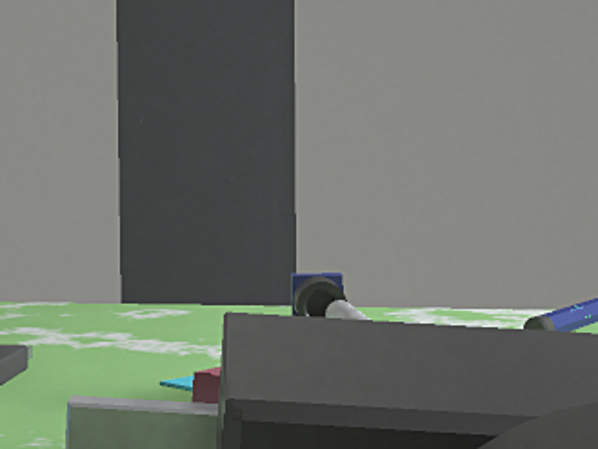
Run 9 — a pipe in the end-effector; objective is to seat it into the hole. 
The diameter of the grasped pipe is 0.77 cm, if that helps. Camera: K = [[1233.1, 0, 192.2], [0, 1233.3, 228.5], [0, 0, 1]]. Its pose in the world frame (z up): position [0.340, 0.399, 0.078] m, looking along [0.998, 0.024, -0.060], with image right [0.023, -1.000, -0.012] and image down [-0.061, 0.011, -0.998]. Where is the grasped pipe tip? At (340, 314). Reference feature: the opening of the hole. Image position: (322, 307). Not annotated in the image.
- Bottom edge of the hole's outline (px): (322, 322)
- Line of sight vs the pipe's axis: 11°
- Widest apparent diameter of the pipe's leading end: 29 px
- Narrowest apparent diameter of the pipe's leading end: 28 px

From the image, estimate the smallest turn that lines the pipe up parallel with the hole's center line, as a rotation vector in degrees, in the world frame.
[0, 0, -3]
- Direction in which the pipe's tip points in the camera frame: [-0.02, -0.05, 1.00]

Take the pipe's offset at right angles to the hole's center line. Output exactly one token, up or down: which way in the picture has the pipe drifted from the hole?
up

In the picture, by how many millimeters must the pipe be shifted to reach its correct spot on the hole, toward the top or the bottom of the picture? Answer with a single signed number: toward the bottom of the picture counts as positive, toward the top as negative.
+3.1 mm

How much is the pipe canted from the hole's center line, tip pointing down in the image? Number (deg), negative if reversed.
0
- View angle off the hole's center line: 8°

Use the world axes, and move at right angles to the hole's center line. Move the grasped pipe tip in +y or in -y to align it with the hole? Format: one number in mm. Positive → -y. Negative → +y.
-1.4
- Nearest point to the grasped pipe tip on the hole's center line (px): (334, 326)
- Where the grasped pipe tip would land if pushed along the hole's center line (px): (326, 296)

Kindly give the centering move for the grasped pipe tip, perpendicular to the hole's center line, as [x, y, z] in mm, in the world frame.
[0.0, 1.4, -3.1]
